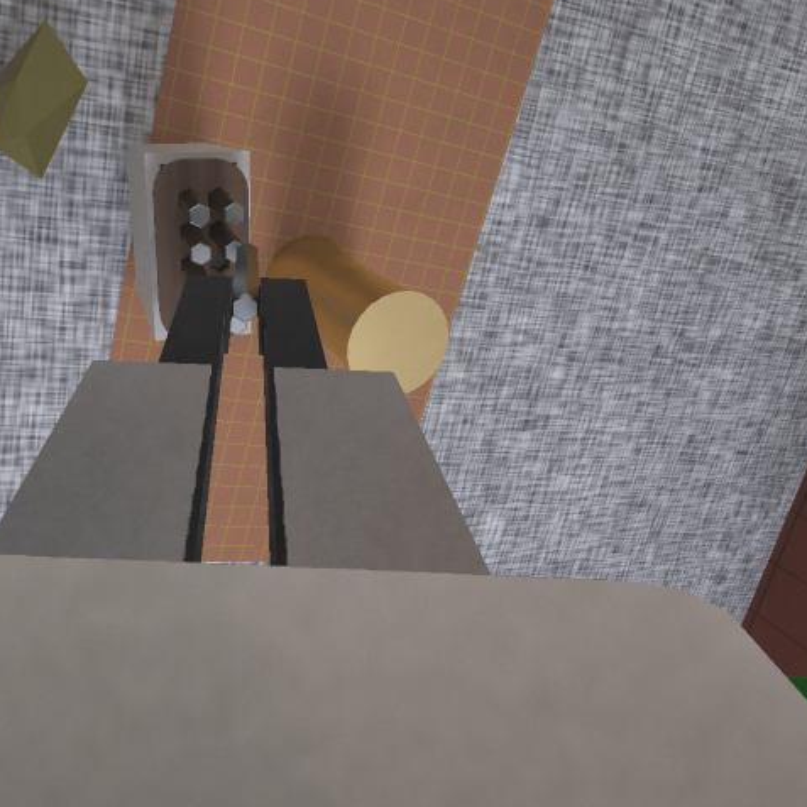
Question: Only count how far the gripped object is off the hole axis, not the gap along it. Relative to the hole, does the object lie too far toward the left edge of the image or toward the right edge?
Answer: It lies too far toward the right edge.
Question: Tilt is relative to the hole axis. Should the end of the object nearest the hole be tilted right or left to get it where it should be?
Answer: left
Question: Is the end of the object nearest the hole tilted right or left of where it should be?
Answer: right
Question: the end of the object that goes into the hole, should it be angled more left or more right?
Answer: left
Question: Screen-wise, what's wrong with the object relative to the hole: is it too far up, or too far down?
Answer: It's too far up on the screen.
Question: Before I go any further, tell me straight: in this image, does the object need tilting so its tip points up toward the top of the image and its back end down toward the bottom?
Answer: No
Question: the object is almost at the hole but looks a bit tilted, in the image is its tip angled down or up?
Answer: its tip is angled up.
